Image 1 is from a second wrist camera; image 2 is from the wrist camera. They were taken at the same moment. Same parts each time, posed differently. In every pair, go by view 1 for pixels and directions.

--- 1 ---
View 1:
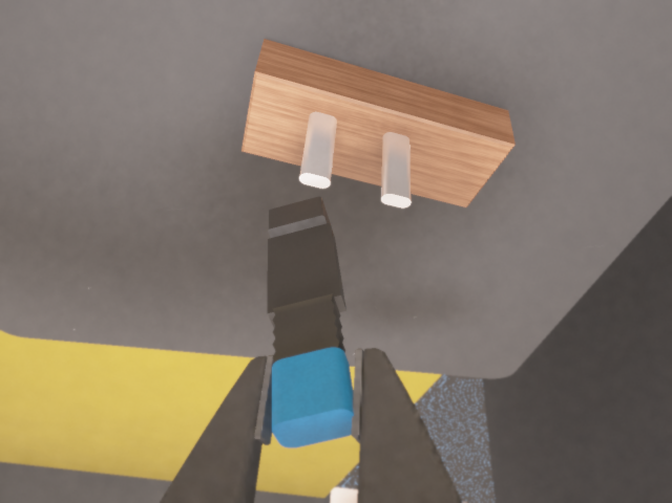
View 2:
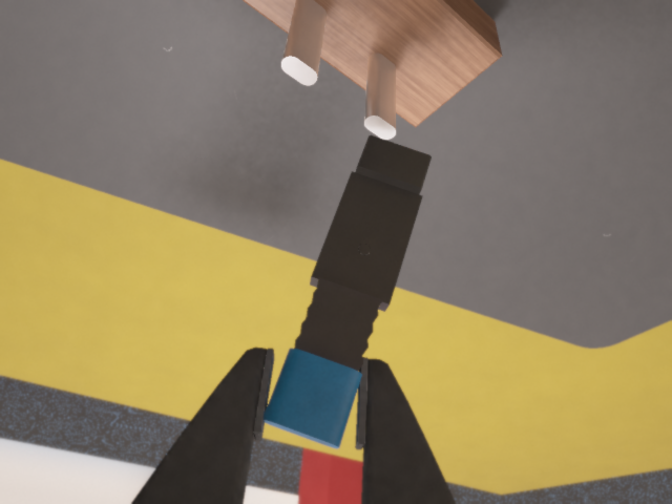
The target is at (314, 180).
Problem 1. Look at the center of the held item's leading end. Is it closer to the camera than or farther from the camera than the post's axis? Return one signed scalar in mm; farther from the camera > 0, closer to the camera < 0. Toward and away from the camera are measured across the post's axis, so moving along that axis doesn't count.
+4
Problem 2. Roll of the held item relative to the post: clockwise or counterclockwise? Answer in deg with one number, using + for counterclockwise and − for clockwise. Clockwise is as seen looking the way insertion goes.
+30
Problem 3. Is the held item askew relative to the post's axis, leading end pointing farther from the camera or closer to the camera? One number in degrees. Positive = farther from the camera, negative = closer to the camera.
+16
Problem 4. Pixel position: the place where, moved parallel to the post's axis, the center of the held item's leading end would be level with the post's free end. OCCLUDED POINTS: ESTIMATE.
(304, 186)

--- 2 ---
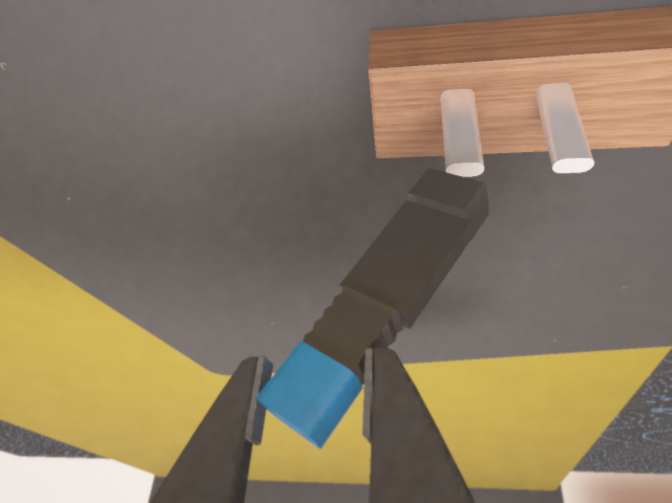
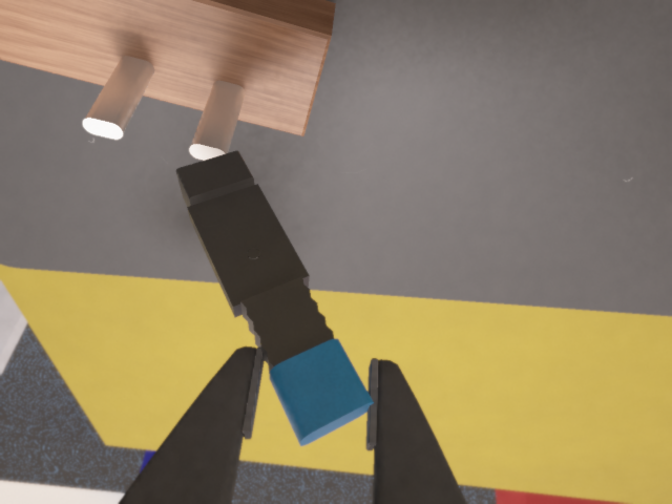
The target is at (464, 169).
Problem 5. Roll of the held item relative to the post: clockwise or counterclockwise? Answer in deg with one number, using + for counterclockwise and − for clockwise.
+11
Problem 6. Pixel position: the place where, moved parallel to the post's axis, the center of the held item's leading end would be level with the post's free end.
(456, 170)

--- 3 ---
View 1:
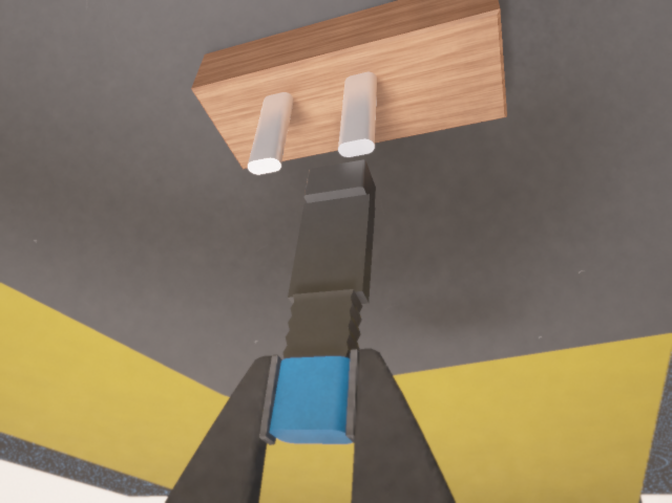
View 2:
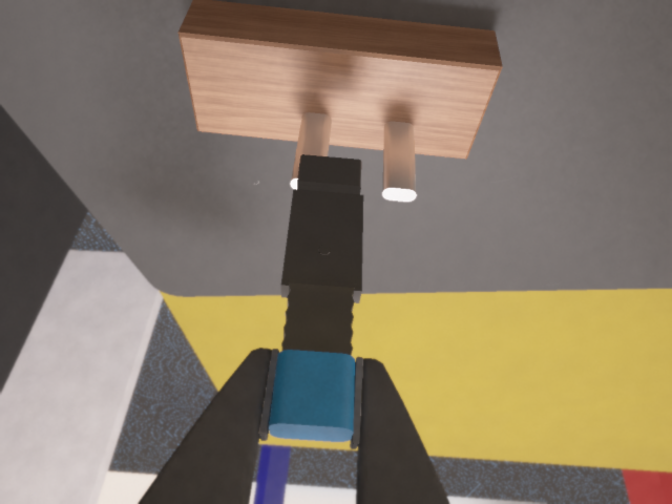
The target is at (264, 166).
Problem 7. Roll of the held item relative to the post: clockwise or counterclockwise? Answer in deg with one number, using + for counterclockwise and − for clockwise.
0
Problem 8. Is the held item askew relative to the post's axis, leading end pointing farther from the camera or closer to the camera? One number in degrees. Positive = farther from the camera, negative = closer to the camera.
-1
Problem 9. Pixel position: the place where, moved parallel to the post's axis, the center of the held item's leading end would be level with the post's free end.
(343, 173)

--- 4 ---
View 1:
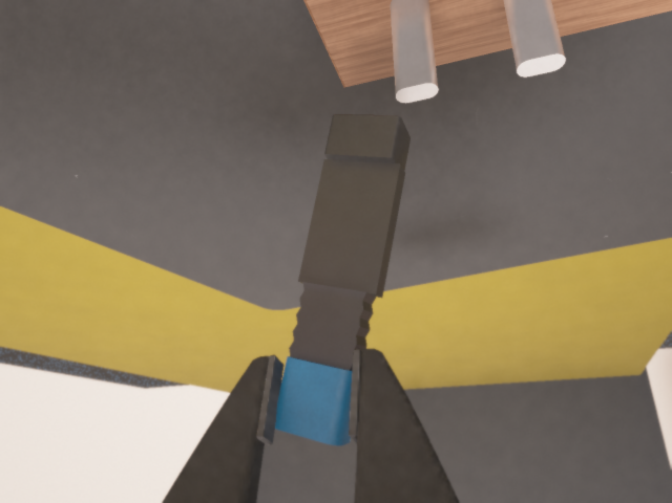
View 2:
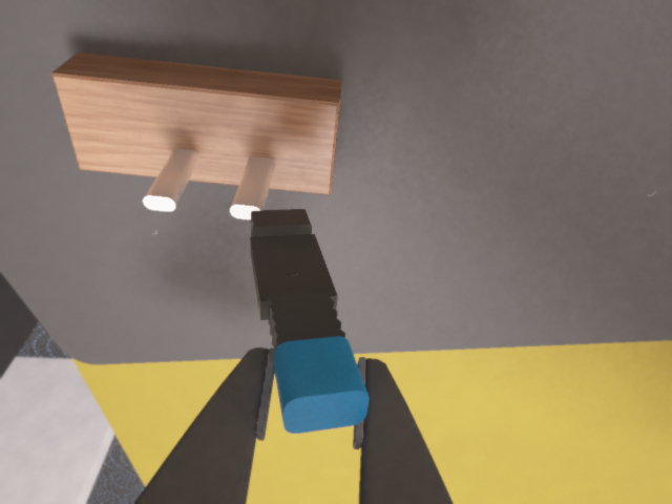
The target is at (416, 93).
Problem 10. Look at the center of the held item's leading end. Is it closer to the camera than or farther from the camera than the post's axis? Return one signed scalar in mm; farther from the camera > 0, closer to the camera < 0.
+3
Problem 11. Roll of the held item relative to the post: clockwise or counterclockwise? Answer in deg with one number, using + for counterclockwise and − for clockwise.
0
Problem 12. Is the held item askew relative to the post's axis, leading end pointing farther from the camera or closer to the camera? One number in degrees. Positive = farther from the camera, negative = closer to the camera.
-12
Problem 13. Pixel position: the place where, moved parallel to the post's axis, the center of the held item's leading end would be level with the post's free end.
(371, 105)

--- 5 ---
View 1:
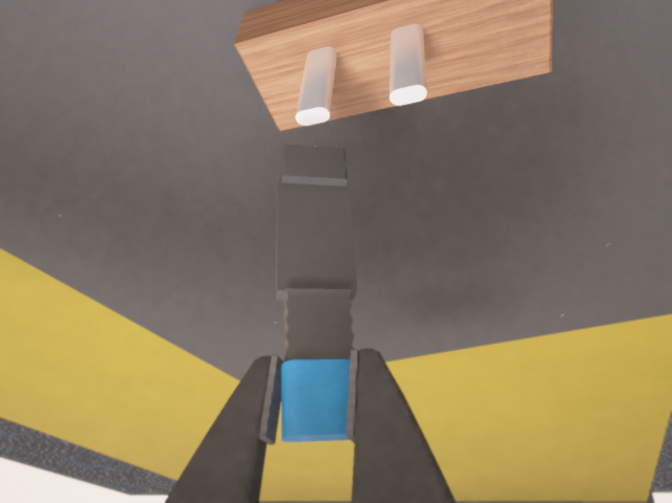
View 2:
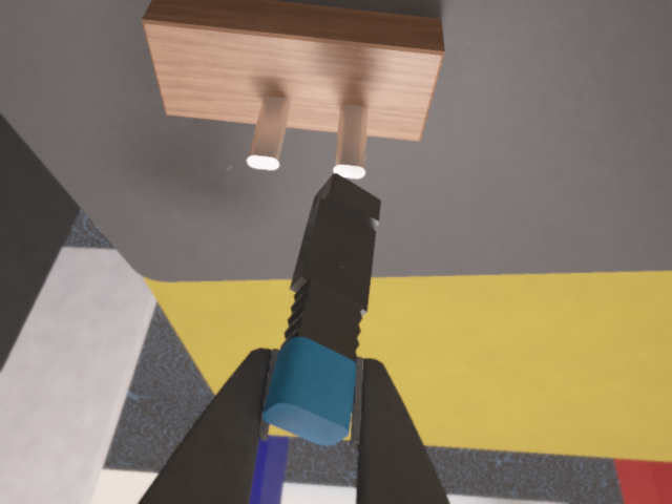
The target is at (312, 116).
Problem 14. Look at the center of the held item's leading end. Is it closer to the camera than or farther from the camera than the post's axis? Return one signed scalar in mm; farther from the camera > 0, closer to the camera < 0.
+3
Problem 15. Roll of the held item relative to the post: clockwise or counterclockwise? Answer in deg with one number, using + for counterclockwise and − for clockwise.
-28
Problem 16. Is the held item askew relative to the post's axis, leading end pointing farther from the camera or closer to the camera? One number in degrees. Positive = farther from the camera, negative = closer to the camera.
-7
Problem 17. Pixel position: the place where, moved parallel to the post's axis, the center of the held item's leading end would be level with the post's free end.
(316, 125)

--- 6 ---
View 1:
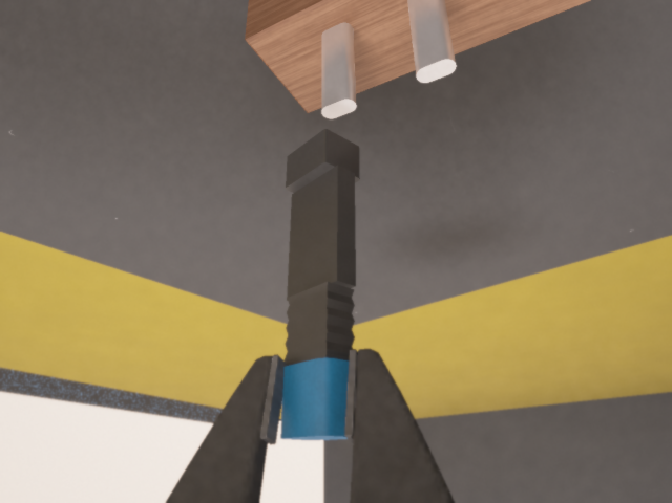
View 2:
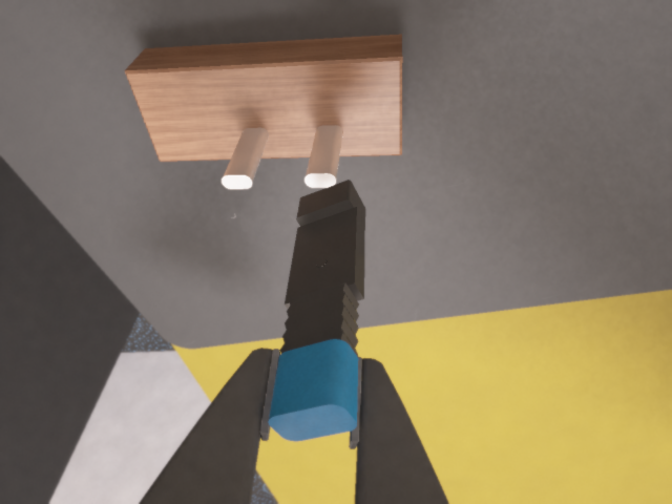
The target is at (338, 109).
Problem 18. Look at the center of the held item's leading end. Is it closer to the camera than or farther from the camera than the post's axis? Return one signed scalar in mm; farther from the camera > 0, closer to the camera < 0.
+3
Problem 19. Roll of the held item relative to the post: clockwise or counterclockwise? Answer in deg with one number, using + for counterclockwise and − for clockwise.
+21
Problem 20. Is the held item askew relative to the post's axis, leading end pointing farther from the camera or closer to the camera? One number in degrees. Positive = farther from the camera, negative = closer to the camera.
-3
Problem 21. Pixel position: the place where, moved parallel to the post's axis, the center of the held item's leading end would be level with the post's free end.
(322, 116)
